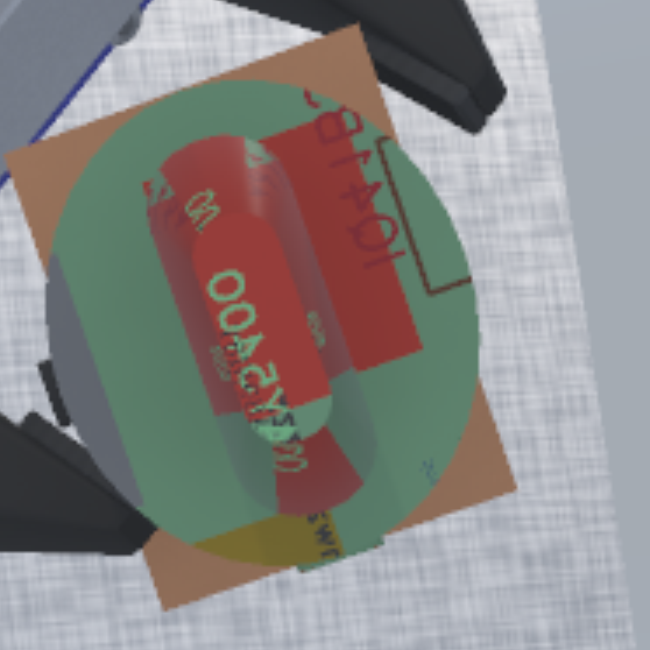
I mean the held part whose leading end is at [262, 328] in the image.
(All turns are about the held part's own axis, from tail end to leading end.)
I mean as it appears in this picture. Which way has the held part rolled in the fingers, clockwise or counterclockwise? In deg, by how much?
Clockwise, 32°
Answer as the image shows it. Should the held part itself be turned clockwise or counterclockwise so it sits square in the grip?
Counterclockwise
